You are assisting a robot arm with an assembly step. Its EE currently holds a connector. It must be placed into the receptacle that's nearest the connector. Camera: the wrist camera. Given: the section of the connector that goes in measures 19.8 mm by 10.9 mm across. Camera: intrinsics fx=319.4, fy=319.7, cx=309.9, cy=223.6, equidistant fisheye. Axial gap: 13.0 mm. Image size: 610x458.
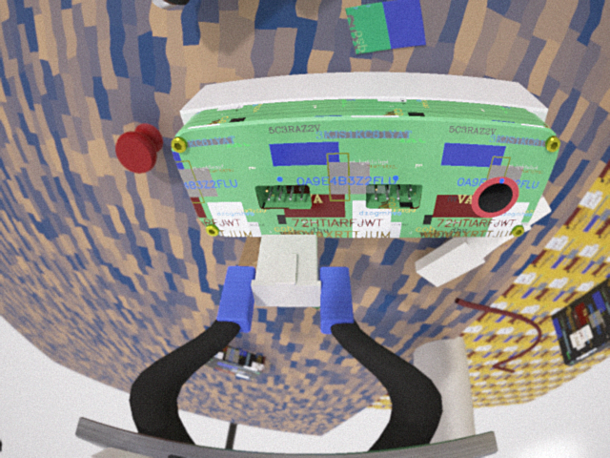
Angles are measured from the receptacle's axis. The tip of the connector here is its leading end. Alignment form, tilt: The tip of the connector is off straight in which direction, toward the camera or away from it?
The tip is off straight by 4.3° away from the camera.
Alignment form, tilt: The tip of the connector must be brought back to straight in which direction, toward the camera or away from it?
The tip must be brought back 4.3° toward the camera.
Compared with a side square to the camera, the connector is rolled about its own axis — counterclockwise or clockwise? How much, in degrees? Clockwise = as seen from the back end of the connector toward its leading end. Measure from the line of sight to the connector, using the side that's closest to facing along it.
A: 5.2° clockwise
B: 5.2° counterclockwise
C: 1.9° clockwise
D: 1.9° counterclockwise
B
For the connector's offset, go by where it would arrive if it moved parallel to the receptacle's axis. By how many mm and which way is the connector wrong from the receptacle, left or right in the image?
6.0 mm right
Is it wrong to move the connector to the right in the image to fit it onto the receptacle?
Yes
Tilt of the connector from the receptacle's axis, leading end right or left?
Left
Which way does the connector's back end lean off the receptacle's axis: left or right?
Right
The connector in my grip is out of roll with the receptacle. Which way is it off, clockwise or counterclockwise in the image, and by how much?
Clockwise, by 5.2°.
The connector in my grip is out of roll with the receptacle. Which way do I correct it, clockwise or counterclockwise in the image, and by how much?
Counterclockwise, by 5.2°.
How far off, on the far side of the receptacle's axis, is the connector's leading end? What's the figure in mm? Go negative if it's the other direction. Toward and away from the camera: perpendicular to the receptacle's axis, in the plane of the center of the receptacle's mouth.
10.5
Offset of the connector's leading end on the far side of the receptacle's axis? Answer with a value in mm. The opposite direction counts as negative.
10.5
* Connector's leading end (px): (289, 245)
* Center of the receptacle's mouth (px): (283, 197)
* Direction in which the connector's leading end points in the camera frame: [0.00, -0.66, 0.75]
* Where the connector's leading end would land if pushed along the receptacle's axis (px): (294, 220)
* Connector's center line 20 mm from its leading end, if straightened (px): (281, 290)
